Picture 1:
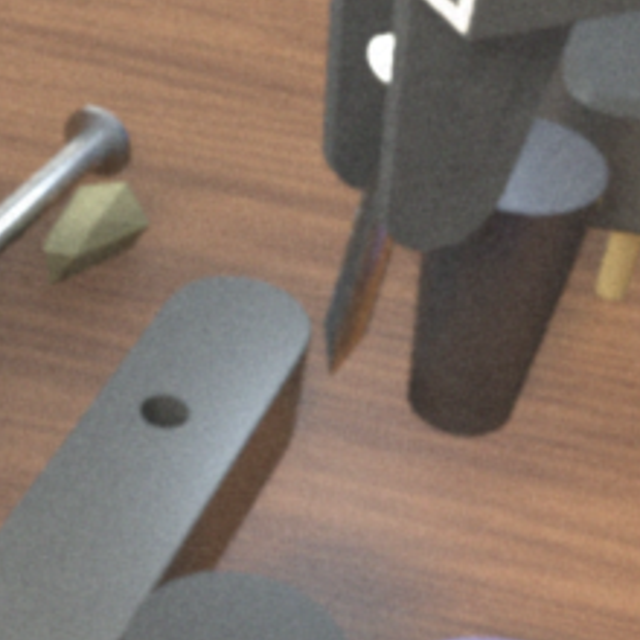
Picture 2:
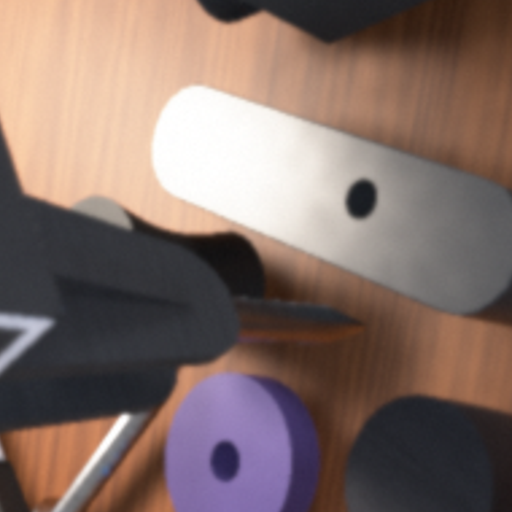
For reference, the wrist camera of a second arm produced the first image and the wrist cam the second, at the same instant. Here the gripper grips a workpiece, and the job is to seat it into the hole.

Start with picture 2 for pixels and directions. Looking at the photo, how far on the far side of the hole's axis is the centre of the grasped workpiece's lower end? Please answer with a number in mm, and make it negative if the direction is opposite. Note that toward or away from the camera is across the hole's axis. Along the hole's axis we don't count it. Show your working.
Picture 2: leading end at (365, 327), hole at (361, 199)
Picture 1: leading end at (331, 372), hole at (164, 411)
Let g be the gap along the axis, d the offset away from picture 2's camera, and s the offset downward in picture 2
s ≈ 19.3 mm
In picture 2 it looks -6.3 mm out along the axis: 0.66 g + 0.75 d - 0.06 s = -6.3
In picture 1 it looks 7.8 mm out along the axis: 0.74 g - 0.65 d - 0.15 s = 7.8
Solving: g = 4.8 mm, d = -11.0 mm
Answer: -11.0

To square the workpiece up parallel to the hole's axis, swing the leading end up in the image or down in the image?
down
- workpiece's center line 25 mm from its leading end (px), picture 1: (373, 234)
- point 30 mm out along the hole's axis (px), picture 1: (186, 231)
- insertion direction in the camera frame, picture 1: [-0.03, 0.74, 0.68]
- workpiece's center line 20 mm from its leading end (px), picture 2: (265, 320)
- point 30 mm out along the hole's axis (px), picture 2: (223, 152)
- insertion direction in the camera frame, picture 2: [0.55, 0.02, 0.83]
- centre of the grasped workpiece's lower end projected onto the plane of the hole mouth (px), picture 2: (383, 330)
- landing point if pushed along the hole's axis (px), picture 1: (326, 399)
